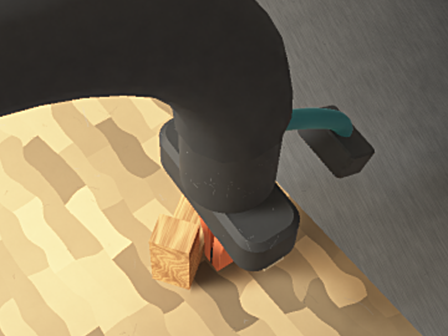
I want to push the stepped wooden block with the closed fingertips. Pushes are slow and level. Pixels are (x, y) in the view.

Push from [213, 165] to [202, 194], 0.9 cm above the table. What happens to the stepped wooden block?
It slides along with almost no turn.

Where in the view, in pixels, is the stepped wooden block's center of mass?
[181, 241]

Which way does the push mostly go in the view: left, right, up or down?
down
